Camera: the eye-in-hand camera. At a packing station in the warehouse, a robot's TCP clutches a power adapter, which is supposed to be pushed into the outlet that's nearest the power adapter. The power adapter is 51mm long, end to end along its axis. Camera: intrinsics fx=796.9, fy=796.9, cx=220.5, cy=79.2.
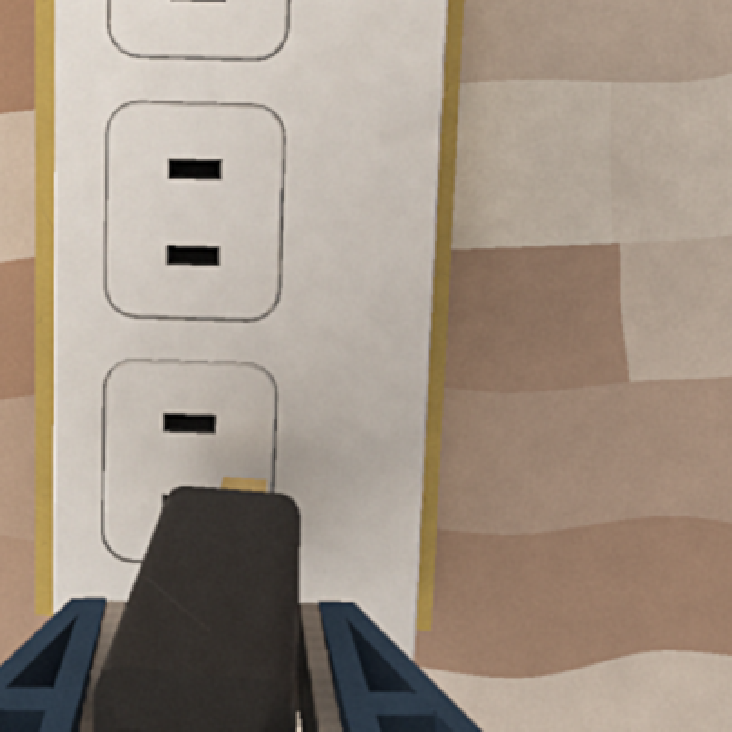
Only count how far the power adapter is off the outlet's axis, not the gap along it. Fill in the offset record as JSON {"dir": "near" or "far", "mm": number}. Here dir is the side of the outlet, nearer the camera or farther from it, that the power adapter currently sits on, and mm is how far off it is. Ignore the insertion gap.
{"dir": "far", "mm": 5.9}
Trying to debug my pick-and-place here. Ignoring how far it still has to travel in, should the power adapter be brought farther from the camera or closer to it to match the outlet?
Closer
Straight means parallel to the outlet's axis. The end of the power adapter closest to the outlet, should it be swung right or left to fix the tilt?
It should be swung left.
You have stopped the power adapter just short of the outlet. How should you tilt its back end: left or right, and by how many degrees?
Right, 6.1°
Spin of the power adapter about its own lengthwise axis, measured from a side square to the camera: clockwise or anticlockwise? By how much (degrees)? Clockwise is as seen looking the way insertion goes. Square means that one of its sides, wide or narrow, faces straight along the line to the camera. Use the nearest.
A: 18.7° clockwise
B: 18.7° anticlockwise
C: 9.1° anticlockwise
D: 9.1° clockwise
C
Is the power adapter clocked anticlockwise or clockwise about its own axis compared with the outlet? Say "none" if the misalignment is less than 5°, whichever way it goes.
none
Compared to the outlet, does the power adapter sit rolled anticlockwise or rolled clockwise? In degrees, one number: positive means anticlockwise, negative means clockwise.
1.0
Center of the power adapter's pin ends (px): [244, 526]
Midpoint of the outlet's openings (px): [188, 464]
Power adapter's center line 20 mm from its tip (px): [228, 618]
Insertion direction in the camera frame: [0.02, -0.10, 1.00]
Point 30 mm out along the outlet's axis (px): [171, 619]
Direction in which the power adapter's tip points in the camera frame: [0.12, 0.01, 0.99]
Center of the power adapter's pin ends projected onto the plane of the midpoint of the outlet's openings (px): [244, 504]
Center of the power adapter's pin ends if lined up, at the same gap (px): [186, 484]
